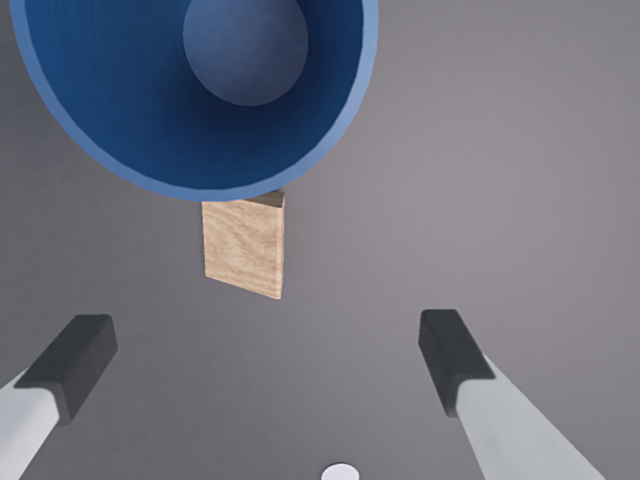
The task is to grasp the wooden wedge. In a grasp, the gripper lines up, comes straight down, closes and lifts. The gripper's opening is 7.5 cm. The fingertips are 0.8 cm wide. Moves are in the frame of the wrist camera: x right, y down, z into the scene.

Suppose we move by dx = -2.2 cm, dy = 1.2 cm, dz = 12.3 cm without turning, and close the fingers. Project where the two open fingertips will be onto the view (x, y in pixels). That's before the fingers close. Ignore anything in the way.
(179, 307) and (325, 305)

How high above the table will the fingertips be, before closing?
1.6 cm

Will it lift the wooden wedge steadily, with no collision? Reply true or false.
false

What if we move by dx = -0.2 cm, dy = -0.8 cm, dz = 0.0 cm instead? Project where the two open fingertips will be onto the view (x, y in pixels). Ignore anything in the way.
(109, 301) and (412, 296)

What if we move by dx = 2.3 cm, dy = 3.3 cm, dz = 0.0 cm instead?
(211, 465) and (512, 458)

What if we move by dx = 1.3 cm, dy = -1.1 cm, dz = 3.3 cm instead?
(201, 275) and (436, 272)

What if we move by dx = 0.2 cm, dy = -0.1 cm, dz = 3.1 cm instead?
(166, 310) and (405, 306)

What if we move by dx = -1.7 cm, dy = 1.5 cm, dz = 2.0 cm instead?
(87, 371) and (344, 366)

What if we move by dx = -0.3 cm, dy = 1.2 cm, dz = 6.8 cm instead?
(184, 327) and (373, 324)
